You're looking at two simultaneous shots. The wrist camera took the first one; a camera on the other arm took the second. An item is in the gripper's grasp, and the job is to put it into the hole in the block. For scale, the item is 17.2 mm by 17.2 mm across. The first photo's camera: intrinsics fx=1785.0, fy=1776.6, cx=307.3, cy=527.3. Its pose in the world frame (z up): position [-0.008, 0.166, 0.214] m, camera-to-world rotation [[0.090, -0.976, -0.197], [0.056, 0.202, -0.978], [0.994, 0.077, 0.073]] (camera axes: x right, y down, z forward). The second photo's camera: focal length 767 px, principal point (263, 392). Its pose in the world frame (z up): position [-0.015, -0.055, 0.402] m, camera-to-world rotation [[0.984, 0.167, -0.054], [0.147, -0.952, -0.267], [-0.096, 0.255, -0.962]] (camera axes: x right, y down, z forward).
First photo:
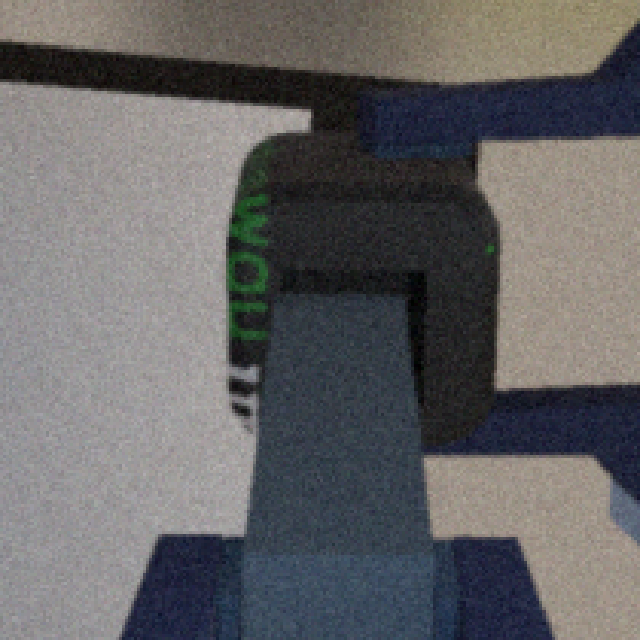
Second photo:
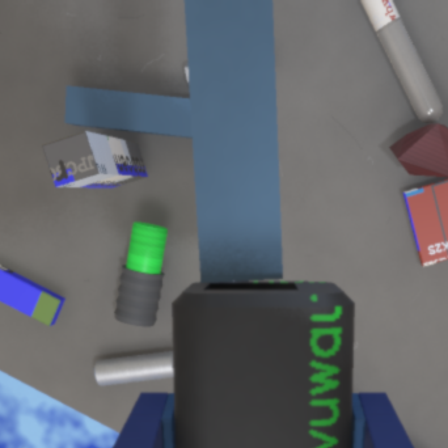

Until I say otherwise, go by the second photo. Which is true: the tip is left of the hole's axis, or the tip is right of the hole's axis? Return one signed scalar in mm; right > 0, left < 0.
-1.9

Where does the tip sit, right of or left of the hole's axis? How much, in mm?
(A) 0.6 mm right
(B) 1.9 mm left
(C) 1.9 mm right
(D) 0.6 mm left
B

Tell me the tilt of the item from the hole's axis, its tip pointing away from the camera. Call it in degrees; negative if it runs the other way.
-1.2

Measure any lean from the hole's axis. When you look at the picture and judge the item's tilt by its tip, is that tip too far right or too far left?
The tip is too far right.

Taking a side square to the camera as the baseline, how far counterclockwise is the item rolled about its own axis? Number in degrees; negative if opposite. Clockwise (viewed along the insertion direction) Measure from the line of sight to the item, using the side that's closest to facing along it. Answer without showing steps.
-1.6

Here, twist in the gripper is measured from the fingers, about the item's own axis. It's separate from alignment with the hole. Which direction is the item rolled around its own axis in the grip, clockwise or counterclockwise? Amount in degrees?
0.0 deg

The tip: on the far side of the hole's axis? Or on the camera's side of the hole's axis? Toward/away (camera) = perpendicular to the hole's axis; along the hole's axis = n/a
far side

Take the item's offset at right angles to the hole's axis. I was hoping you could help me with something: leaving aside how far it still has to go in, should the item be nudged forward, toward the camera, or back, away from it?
forward
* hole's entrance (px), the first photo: (353, 339)
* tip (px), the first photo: (339, 355)
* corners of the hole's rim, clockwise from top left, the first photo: (282, 269), (427, 269), (423, 408), (282, 408)
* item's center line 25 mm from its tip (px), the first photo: (339, 415)
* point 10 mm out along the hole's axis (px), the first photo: (355, 358)
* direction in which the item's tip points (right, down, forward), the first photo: [0.02, -0.38, 0.92]
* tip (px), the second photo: (243, 278)
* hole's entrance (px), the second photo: (251, 286)
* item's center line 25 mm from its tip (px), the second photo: (237, 160)
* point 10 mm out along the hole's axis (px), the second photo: (251, 239)
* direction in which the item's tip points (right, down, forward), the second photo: [0.04, 0.98, 0.20]
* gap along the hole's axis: 1.5 mm
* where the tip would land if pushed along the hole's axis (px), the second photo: (243, 285)
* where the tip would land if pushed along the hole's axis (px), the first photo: (339, 353)
